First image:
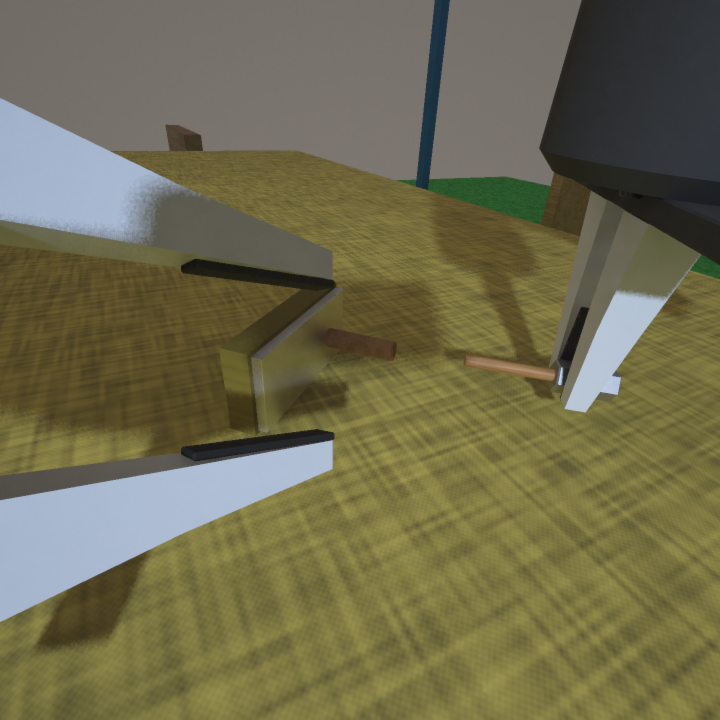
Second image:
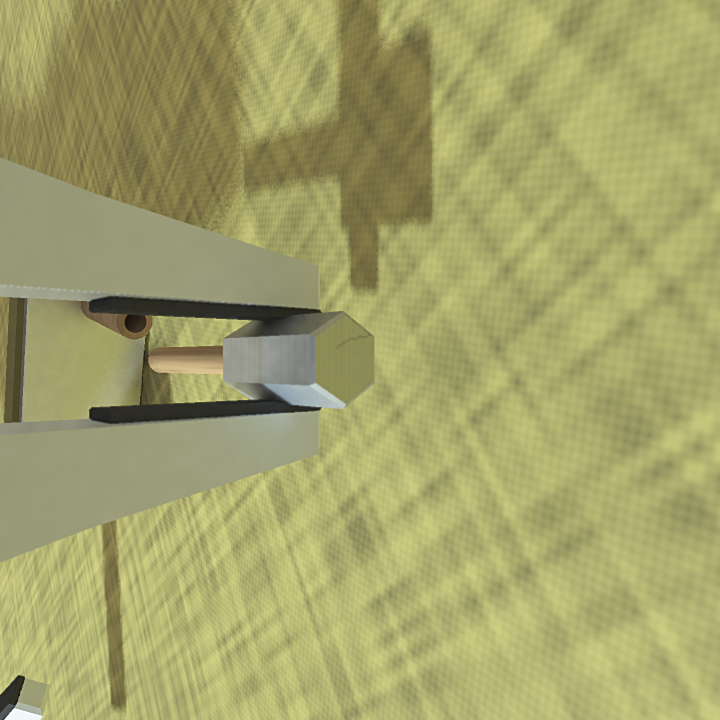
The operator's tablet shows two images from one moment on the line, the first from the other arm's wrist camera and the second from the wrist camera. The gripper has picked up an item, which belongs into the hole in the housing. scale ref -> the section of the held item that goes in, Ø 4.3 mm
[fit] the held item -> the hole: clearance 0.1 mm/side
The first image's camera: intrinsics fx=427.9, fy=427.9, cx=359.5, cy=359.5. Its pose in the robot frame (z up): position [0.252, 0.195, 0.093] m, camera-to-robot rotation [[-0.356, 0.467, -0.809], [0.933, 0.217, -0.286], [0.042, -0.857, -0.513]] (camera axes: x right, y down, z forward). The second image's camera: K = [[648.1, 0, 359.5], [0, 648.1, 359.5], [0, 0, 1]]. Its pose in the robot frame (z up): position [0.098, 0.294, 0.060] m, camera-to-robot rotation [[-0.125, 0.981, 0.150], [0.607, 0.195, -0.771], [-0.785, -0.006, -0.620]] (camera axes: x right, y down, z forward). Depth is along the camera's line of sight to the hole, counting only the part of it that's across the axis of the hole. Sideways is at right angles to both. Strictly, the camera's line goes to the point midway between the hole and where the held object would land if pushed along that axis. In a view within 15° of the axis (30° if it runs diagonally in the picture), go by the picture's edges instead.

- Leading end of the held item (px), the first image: (464,360)
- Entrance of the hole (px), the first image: (394,351)
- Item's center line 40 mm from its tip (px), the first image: (583,380)
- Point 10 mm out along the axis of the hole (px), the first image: (420,357)
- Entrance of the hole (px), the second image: (135,322)
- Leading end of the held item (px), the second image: (159,359)
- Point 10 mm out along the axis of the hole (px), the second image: (153,329)
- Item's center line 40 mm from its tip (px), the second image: (296,359)
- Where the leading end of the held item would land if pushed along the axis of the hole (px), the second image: (112,335)
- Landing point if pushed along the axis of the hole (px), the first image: (393,344)
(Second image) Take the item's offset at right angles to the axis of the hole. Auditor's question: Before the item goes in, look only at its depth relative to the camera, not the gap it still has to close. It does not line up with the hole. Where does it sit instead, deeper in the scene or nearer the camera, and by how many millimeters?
Nearer the camera, 3 mm
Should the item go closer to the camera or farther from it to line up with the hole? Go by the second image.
Farther
